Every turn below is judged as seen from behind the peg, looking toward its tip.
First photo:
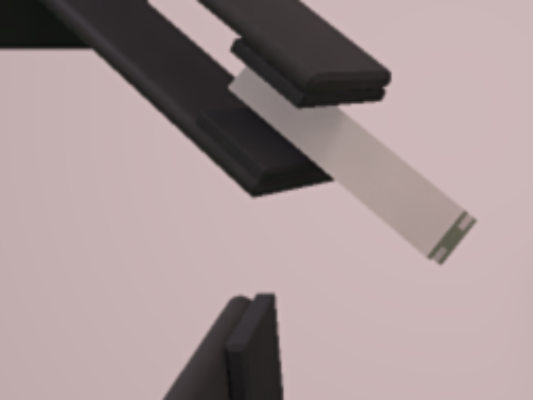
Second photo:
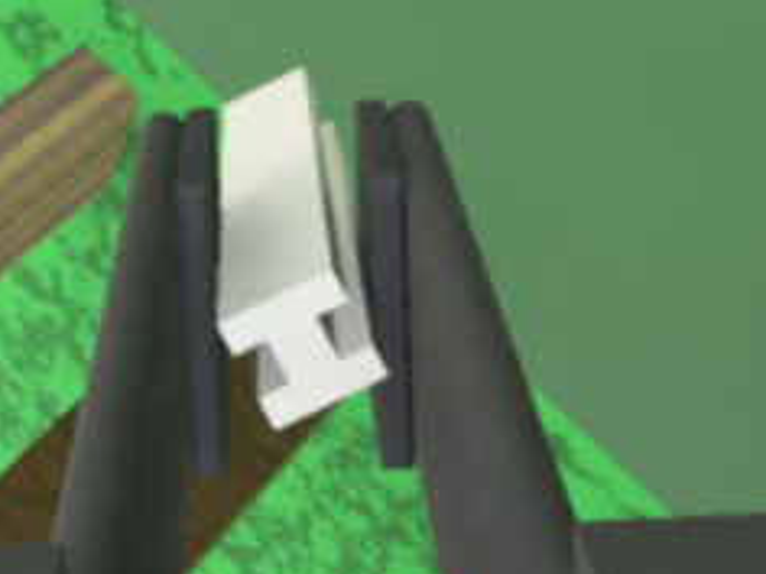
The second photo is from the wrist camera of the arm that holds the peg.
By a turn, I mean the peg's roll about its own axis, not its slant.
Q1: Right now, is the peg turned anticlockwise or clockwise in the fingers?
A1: Anticlockwise
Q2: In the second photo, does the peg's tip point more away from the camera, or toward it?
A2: Away
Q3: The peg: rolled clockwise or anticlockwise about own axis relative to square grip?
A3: Anticlockwise
